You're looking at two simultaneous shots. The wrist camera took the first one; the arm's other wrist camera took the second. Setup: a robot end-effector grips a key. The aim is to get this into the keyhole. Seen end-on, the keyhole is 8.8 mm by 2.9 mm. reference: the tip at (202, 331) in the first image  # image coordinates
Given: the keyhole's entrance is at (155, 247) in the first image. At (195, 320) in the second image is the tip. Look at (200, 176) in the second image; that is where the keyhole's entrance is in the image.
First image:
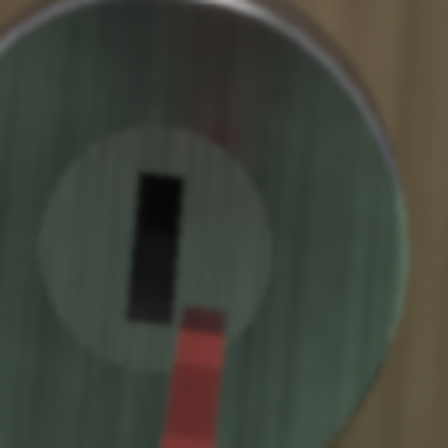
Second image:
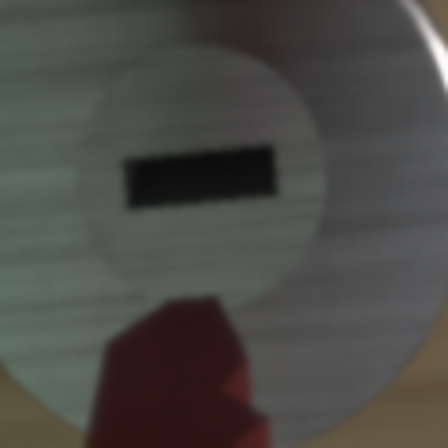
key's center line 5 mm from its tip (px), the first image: (195, 395)
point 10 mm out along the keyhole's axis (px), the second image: (185, 290)
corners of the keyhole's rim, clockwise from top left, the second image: (121, 157), (274, 142), (280, 196), (126, 211)
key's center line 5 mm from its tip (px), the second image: (187, 389)
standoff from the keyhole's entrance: 6.9 mm
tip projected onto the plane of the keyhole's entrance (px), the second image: (204, 238)
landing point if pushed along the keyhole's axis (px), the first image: (209, 255)

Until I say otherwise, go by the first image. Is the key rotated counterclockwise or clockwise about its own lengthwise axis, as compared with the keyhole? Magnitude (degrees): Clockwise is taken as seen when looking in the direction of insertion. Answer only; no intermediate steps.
clockwise, 1 degree

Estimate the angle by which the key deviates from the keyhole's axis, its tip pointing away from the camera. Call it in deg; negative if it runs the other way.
0

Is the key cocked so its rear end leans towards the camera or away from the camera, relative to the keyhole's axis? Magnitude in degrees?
0 degrees

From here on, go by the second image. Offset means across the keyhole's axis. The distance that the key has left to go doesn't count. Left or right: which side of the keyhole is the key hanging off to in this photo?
right

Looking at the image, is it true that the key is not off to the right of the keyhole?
No
